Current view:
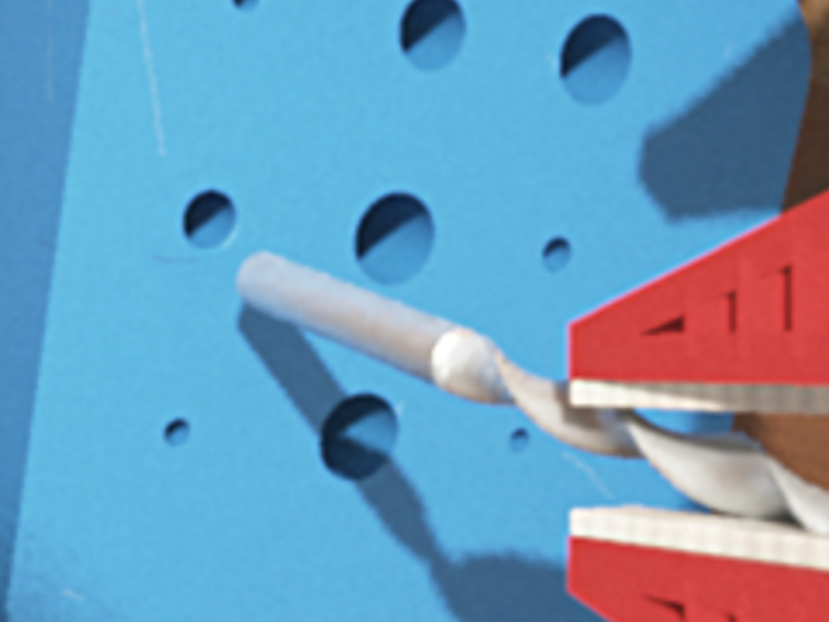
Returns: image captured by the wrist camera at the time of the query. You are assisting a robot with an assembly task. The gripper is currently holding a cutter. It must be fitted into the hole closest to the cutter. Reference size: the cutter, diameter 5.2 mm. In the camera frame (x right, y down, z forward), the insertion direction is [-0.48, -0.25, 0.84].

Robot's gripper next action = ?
Tilt the cutter's tail end 5° closer to the camera, pivoting on its leading end. Shift the cutter 3 mm up in the image and 3 mm closer to the camera. Then guide it straight in.
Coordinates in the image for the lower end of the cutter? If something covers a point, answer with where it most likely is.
(257, 278)
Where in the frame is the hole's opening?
(210, 220)
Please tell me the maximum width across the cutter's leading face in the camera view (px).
45 px
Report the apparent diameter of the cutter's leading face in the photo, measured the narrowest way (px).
36 px
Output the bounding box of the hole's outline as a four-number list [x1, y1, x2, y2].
[183, 190, 237, 250]
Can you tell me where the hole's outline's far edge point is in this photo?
(234, 231)
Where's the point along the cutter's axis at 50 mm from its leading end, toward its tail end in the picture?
(651, 440)
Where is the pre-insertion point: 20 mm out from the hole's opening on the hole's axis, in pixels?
(313, 263)
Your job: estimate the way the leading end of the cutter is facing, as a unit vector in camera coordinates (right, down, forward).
[-0.56, -0.26, 0.79]
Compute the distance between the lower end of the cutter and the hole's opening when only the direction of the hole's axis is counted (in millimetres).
6 mm
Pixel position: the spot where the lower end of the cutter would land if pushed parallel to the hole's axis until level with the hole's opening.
(226, 264)
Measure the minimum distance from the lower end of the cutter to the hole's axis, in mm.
5 mm
